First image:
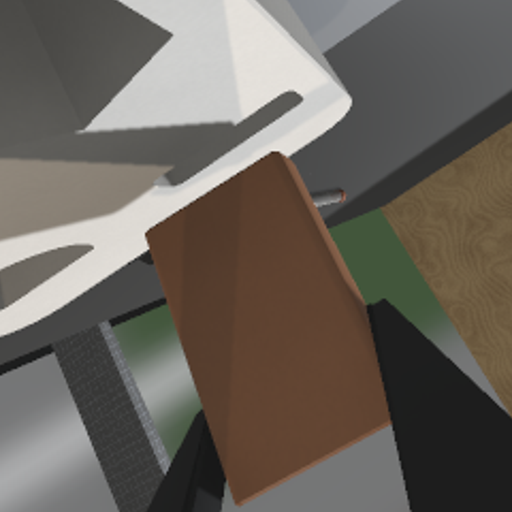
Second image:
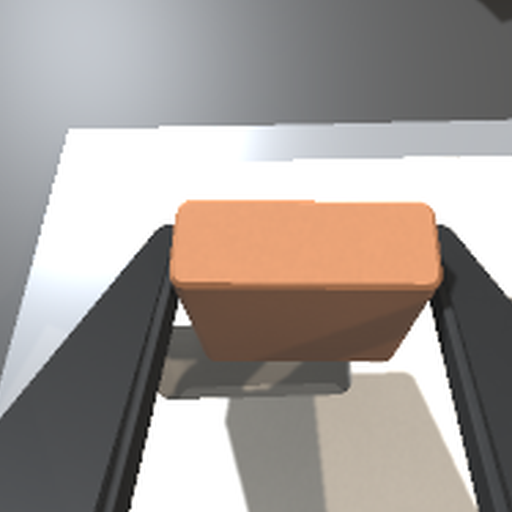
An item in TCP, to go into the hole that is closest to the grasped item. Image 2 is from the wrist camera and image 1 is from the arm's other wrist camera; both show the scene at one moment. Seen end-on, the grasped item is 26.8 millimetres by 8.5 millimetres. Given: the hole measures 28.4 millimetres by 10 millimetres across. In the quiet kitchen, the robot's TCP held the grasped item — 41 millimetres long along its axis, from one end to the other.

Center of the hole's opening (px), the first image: x=229, y=141
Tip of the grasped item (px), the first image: x=219, y=196
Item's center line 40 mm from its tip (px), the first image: x=324, y=447
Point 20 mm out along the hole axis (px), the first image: x=288, y=246
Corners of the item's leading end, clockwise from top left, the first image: x=143, y=232, x=274, y=149, x=291, y=162, x=169, y=239
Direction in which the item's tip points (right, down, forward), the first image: [-0.42, -0.77, 0.47]
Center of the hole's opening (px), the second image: x=255, y=358
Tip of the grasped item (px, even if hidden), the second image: x=299, y=328
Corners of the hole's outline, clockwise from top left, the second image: x=163, y=325, x=348, y=320, x=353, y=394, x=154, y=400
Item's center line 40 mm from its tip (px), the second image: x=305, y=245
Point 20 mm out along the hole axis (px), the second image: x=248, y=294
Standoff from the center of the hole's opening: 6.7 mm
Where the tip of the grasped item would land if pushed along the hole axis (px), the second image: x=300, y=347
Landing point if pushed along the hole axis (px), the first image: x=201, y=163
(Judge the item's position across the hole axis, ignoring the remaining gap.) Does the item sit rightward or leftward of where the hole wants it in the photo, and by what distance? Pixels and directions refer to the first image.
Leftward, 5.9 mm
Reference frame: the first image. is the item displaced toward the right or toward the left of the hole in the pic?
toward the left
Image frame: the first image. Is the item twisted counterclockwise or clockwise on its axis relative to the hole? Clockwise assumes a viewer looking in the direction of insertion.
Clockwise
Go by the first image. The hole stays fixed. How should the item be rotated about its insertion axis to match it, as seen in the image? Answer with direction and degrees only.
counterclockwise 1.6 degrees
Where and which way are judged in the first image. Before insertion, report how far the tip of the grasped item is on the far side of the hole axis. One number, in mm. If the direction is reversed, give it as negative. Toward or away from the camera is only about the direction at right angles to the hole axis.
3.3
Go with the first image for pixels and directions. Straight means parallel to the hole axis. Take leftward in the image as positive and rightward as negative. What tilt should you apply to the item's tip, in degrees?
4.6°
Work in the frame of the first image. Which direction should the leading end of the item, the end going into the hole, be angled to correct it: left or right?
left
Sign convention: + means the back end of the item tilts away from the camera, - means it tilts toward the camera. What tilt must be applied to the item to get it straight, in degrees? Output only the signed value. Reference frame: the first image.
+11.4
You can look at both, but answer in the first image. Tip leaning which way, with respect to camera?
Away from the camera.
